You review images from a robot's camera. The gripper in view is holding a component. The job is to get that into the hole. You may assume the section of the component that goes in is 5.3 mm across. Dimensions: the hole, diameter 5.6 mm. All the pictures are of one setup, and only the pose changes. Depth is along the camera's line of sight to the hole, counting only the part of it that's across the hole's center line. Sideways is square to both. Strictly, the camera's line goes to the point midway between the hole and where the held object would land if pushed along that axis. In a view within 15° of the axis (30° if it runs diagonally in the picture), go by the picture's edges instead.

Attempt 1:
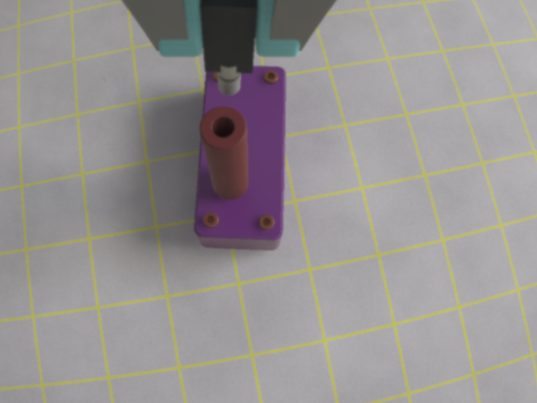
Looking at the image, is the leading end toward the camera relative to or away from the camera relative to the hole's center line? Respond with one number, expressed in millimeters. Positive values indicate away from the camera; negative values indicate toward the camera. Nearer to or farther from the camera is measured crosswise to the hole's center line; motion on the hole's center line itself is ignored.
6.5
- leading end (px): x=229, y=86
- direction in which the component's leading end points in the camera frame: [0.00, 0.32, 0.95]
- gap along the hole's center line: 9.1 mm

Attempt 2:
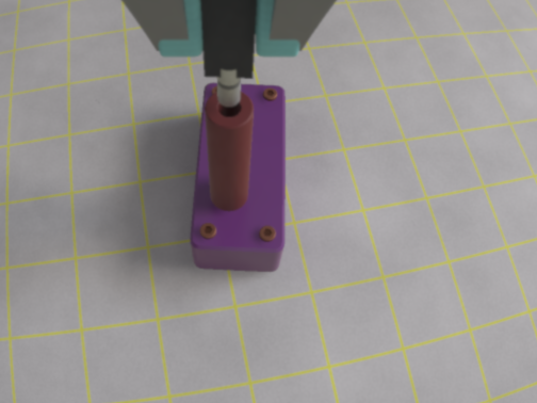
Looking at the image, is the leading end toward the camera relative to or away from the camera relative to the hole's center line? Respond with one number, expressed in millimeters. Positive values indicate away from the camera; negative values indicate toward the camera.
-0.1
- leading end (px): x=228, y=98
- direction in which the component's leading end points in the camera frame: [0.00, 0.48, 0.88]
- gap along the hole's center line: 3.9 mm

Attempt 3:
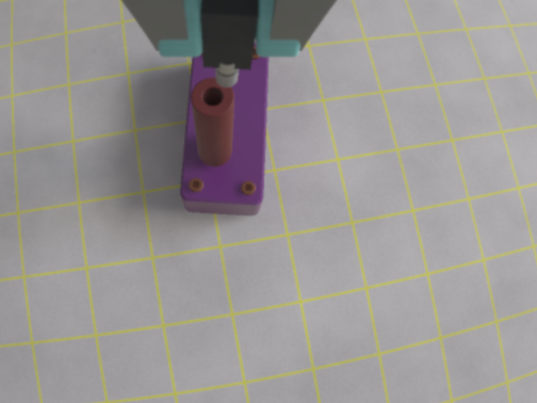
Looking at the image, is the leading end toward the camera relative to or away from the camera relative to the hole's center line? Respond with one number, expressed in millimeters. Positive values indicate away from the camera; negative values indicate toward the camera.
-2.6
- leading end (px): x=226, y=77
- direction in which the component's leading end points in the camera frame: [-0.02, 0.22, 0.98]
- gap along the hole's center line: 16.7 mm

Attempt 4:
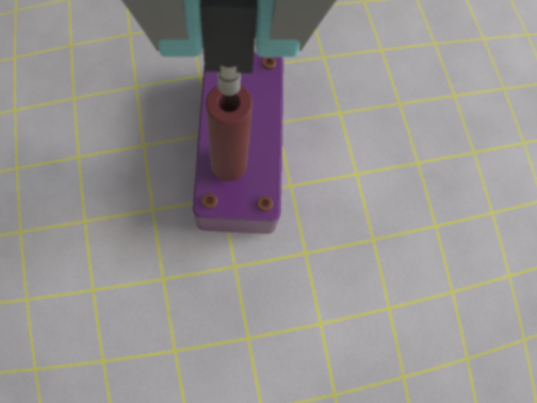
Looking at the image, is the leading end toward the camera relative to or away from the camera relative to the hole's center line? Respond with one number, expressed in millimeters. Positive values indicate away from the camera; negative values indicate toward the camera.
0.0
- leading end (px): x=229, y=86
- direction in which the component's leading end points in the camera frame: [0.00, 0.32, 0.95]
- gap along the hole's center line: 8.7 mm

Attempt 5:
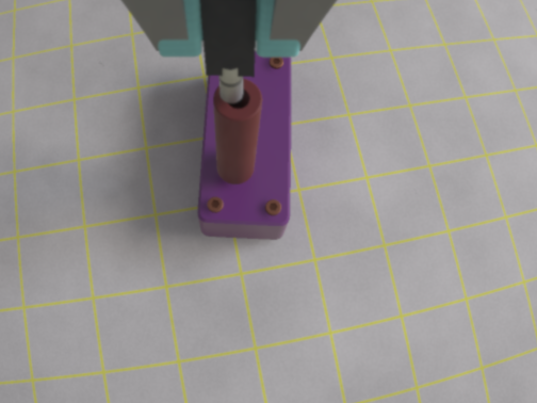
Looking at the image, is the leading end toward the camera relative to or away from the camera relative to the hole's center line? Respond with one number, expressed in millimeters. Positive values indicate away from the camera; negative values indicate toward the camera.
-0.2
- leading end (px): x=231, y=94
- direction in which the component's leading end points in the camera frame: [0.02, 0.43, 0.90]
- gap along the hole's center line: 2.3 mm

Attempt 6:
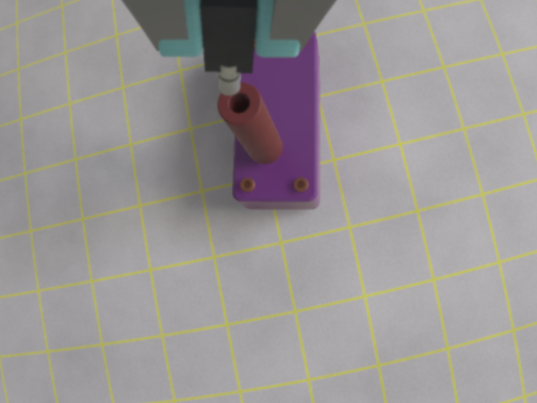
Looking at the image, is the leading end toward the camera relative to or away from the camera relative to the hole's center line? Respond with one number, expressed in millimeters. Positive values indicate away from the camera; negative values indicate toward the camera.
0.0
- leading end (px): x=229, y=86
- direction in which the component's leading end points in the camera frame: [0.00, 0.32, 0.95]
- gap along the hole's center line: 12.5 mm

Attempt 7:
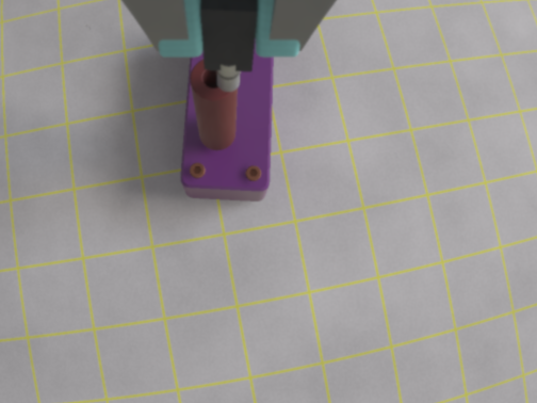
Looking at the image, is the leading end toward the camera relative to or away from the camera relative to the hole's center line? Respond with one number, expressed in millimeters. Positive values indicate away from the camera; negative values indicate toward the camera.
-2.7
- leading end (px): x=228, y=82
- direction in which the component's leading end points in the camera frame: [-0.01, 0.28, 0.96]
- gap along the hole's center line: 3.1 mm

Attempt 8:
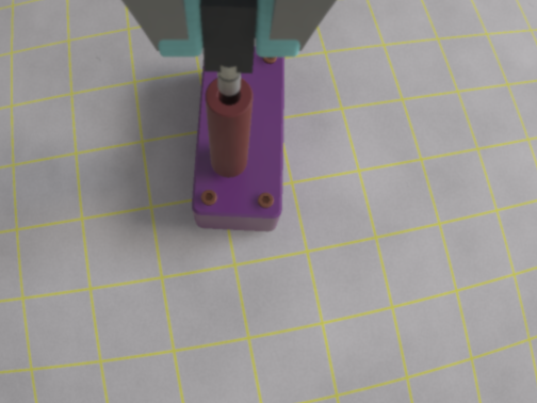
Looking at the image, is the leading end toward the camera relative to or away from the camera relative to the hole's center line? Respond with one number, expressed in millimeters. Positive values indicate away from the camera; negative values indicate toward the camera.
0.0
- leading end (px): x=229, y=86
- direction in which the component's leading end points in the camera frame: [0.00, 0.32, 0.95]
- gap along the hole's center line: 4.7 mm
